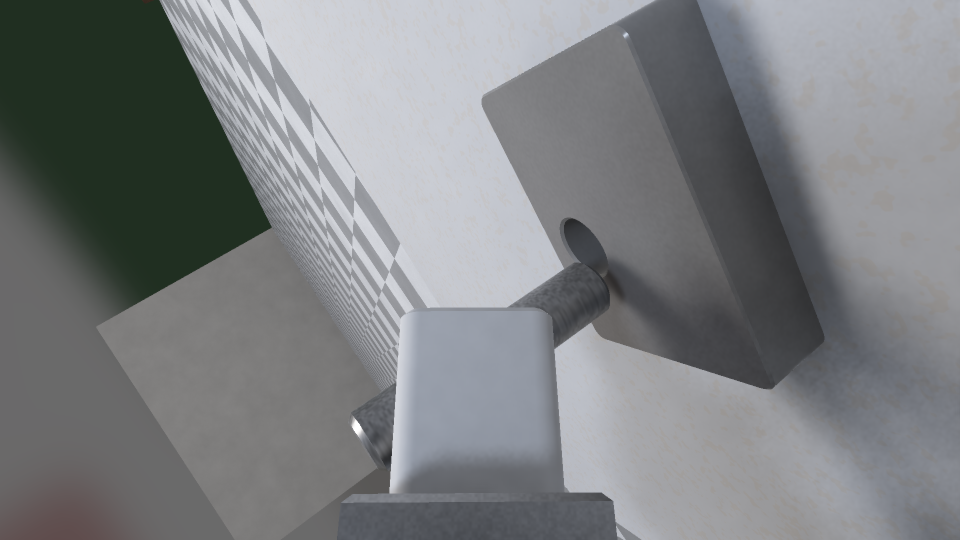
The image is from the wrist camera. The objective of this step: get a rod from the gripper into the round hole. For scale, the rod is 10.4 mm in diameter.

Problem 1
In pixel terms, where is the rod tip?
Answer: (592, 284)
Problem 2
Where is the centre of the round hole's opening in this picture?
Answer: (583, 248)
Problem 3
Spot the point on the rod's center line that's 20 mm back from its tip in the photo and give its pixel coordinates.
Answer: (505, 345)
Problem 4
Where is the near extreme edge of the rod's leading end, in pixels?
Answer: (602, 278)
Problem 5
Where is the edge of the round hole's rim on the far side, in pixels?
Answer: (572, 256)
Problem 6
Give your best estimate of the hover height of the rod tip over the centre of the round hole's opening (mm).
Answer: 4
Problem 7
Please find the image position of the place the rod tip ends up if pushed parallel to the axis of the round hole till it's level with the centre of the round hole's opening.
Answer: (609, 272)
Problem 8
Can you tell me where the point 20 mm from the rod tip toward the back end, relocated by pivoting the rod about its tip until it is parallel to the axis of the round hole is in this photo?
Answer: (505, 348)
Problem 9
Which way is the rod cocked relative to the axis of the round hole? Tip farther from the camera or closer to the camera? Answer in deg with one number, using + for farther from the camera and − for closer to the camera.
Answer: 4
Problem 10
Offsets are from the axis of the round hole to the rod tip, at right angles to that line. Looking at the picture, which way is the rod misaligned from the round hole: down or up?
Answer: Down
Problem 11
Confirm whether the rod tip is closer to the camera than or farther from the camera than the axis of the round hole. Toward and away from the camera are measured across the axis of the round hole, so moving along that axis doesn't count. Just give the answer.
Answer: Closer
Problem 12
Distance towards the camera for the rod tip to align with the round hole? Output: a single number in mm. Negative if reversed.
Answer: -3
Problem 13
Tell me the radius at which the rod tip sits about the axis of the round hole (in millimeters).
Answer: 7
